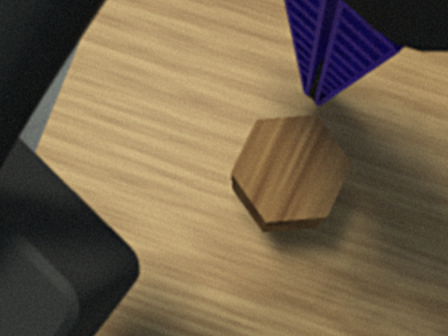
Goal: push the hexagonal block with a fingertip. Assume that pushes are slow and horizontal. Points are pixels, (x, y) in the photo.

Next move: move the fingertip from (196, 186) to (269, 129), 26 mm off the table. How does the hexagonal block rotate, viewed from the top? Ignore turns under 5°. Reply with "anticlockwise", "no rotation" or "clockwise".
clockwise

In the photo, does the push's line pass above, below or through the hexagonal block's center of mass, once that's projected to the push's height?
Above it

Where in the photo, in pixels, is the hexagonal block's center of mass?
(287, 177)

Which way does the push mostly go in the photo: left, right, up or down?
right
